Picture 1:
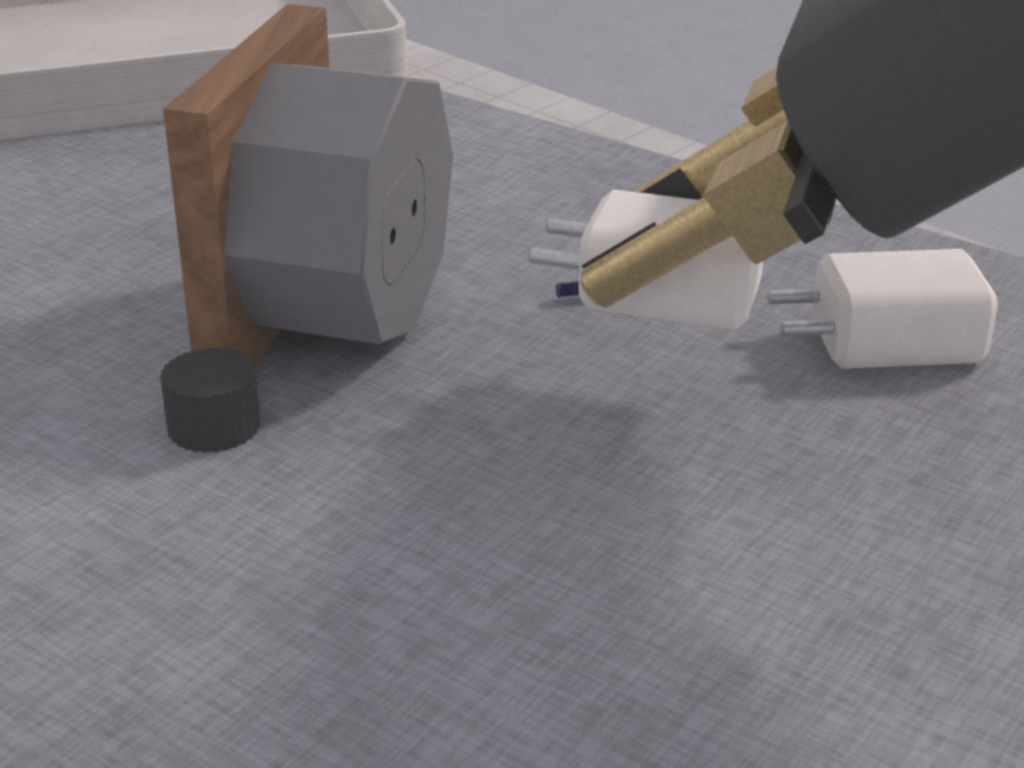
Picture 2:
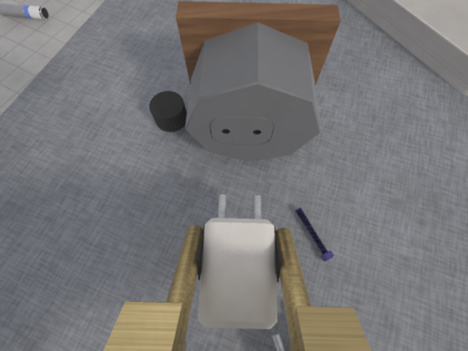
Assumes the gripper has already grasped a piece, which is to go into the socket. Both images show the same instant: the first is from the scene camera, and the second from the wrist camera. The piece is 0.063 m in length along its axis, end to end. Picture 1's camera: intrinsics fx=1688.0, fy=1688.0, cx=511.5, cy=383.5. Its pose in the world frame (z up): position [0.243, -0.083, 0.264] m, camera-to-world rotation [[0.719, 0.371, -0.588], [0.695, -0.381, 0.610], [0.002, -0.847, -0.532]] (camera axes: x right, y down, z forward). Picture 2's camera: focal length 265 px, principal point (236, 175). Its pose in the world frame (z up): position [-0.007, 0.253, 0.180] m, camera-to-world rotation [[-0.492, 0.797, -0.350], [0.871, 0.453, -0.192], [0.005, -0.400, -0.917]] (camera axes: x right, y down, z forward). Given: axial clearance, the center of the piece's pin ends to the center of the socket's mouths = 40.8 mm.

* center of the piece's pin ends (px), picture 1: (538, 240)
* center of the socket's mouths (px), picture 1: (403, 221)
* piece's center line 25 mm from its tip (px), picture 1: (624, 251)
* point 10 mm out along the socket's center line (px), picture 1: (436, 226)
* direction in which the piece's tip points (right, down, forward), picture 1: [-0.96, -0.15, 0.23]
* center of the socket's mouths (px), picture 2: (241, 131)
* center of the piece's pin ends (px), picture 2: (239, 195)
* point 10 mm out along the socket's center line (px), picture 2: (241, 146)
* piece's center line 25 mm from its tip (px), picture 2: (239, 241)
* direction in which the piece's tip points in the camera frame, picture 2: [0.02, -0.92, 0.40]
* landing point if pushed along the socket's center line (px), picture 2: (241, 131)
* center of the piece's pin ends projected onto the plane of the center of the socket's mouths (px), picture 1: (403, 222)

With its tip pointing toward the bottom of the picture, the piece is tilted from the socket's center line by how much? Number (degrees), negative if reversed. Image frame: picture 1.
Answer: 0

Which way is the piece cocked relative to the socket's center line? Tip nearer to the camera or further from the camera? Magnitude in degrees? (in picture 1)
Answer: 0°
